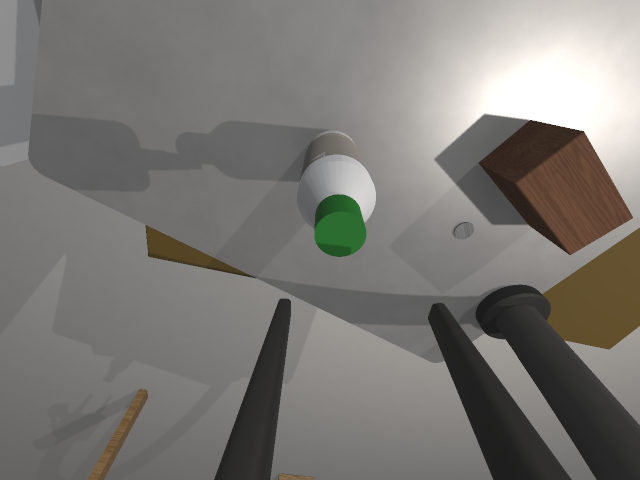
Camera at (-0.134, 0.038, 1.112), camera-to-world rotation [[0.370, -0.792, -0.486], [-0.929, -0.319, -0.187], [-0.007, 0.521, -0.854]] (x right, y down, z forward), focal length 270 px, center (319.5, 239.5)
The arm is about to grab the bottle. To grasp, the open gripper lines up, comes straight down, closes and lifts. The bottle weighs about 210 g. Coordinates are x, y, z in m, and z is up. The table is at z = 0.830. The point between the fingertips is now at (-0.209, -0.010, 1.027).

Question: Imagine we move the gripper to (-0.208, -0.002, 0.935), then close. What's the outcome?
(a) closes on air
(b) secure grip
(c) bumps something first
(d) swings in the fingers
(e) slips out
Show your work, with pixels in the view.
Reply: Open fingertips: (292, 208) and (377, 211)
Their height above the table: 0.105 m
Way in: clear.
The fingers overlap it by 0.052 m from their tips.
Width at the pads: 0.052 m
Once gripped, the pads press on it about 10° from head-on.
Weight: about 210 g
Center of mass: (333, 179), 0.010 m horizontally from the middle of where it's gripped
The pads can hold that.
Answer: b

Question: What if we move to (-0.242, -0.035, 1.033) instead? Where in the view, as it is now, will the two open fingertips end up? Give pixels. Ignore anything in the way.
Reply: (316, 373) and (439, 377)

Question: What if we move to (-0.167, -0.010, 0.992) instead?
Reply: (326, 192) and (455, 197)

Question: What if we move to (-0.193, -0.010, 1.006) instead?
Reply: (306, 251) and (434, 255)

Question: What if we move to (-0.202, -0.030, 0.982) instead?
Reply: (335, 250) and (439, 254)
